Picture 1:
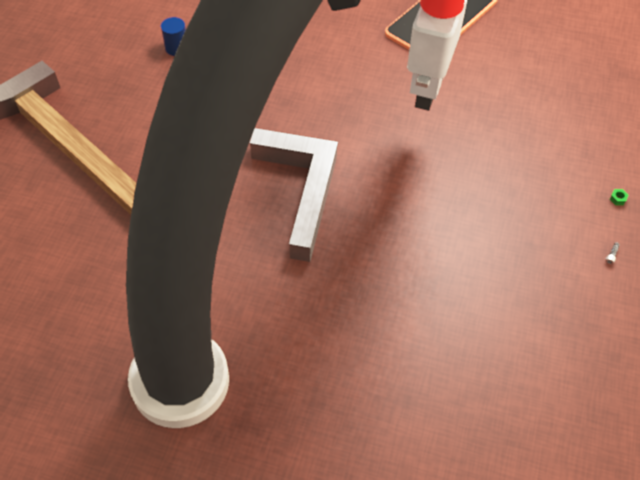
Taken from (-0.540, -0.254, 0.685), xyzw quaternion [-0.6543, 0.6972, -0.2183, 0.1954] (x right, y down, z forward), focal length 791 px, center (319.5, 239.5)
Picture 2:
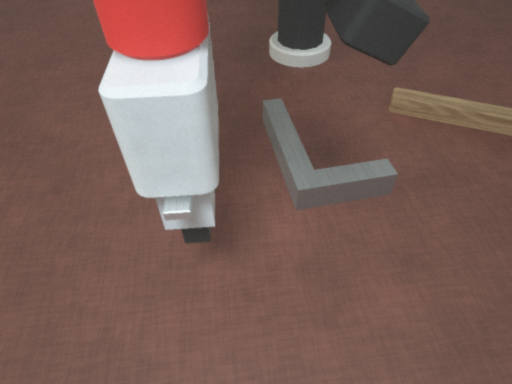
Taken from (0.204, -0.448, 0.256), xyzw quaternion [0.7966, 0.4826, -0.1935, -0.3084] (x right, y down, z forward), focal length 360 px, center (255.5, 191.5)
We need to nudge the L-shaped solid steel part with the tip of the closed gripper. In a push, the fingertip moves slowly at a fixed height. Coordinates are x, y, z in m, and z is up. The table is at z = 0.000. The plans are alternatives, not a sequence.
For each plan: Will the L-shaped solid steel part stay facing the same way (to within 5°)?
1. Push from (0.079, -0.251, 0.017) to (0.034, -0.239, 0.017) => No
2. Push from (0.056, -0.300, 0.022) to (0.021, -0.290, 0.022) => Yes
